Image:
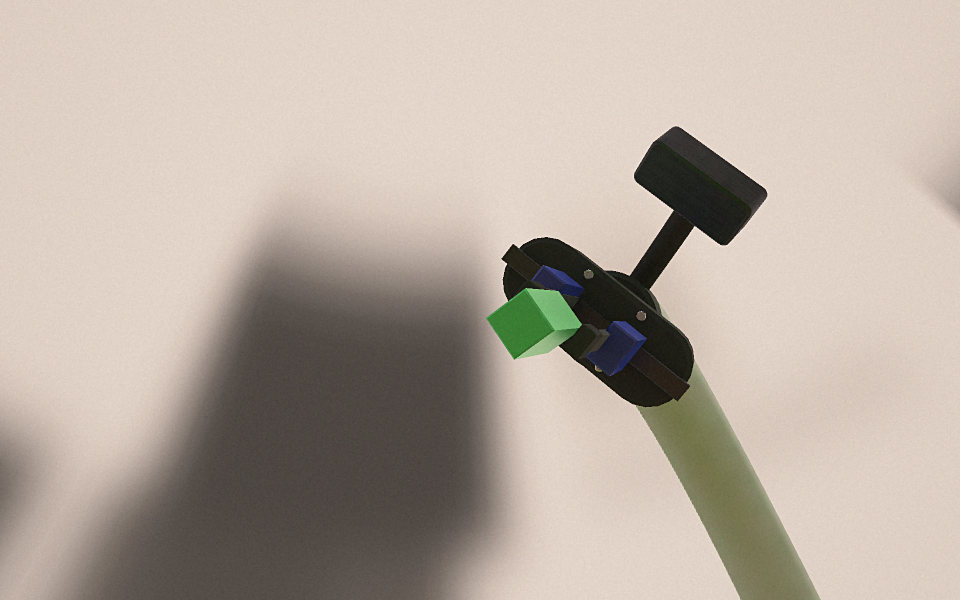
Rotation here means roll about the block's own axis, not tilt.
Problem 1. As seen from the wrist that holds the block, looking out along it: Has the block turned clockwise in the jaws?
No

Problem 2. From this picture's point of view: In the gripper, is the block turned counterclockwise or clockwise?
Clockwise

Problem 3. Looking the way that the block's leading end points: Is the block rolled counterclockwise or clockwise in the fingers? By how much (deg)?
16° counterclockwise

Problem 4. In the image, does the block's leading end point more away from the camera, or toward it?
Toward

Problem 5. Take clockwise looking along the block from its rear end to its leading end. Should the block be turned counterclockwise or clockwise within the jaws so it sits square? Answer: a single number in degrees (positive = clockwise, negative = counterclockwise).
16
